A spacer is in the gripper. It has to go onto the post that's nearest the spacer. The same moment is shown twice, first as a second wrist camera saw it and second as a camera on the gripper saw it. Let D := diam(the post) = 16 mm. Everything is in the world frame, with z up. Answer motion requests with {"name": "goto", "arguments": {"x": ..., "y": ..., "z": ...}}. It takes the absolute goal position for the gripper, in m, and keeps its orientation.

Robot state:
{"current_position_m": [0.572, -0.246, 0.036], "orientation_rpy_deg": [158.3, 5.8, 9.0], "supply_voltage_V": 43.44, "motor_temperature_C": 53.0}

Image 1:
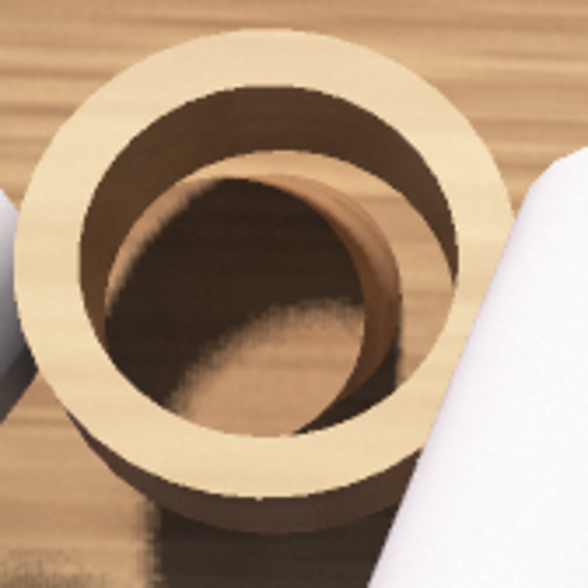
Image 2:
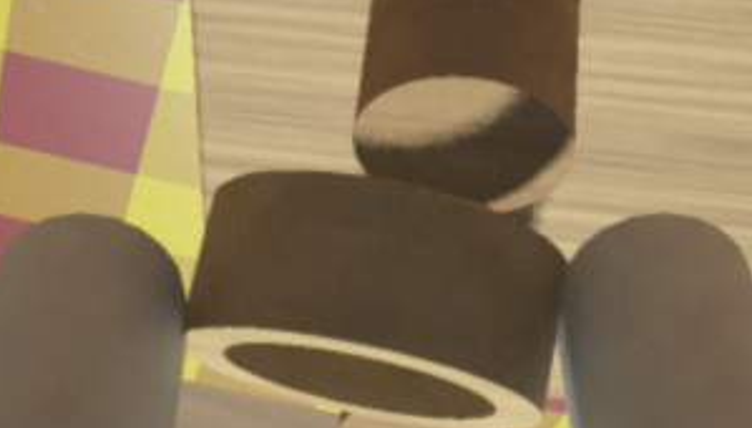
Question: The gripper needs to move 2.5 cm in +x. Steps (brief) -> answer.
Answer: Now at [0.572, -0.246, 0.036]
Move by [0.025, 0.000, 0.000]
x: 0.572 + 0.025 = 0.597
y: -0.246 + 0.000 = -0.246
z: 0.036 + 0.000 = 0.036
Answer: {"name": "goto", "arguments": {"x": 0.597, "y": -0.246, "z": 0.036}}
